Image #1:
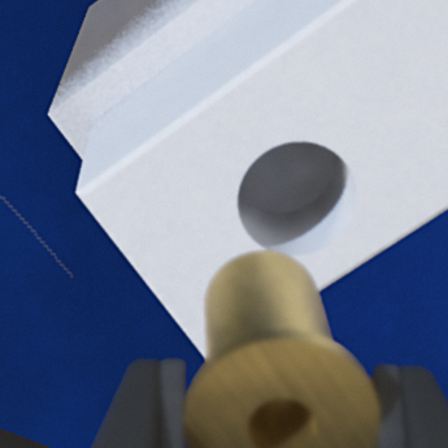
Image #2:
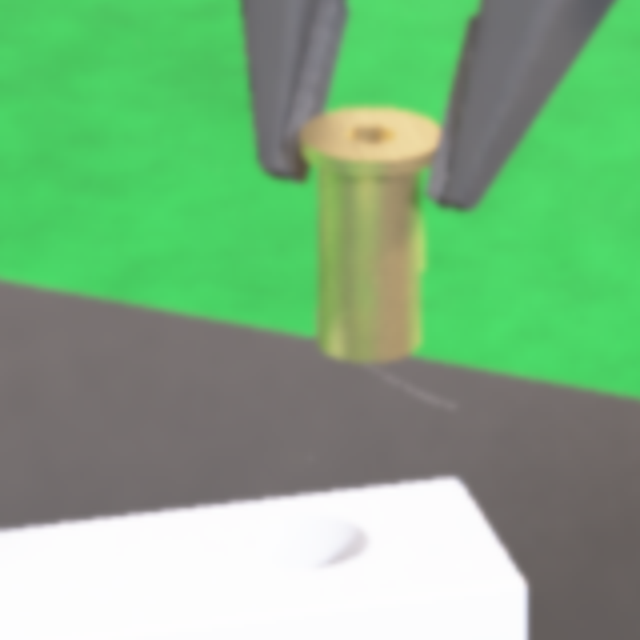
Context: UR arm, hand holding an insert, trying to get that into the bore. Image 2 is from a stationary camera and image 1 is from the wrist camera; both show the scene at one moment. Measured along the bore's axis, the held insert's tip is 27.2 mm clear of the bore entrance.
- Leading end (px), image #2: (368,341)
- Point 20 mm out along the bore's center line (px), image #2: (307,395)
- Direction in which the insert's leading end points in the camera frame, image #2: [-0.03, 0.89, 0.46]

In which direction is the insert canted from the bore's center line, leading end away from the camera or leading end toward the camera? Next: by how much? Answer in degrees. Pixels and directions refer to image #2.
0 degrees

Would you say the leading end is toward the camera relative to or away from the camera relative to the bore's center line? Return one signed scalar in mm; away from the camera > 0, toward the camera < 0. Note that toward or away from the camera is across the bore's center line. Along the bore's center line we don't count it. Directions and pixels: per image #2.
0.3
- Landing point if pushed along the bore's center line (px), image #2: (369,539)
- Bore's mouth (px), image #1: (296,199)
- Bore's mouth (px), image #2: (309,541)
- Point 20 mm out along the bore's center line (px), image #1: (317,254)

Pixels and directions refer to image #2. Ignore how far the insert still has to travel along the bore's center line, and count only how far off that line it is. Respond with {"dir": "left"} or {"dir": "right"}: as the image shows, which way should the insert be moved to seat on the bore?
{"dir": "left"}

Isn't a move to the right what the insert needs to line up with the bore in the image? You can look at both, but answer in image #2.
No
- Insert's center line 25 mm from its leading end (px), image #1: (279,417)
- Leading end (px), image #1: (261,304)
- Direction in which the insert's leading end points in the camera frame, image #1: [0.03, -0.45, 0.89]

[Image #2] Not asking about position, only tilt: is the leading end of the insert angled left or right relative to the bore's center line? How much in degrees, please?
Left, 1 degree

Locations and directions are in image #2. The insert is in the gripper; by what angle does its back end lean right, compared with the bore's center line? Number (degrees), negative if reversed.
1
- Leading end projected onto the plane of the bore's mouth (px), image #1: (243,222)
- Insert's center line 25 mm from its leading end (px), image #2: (371,148)
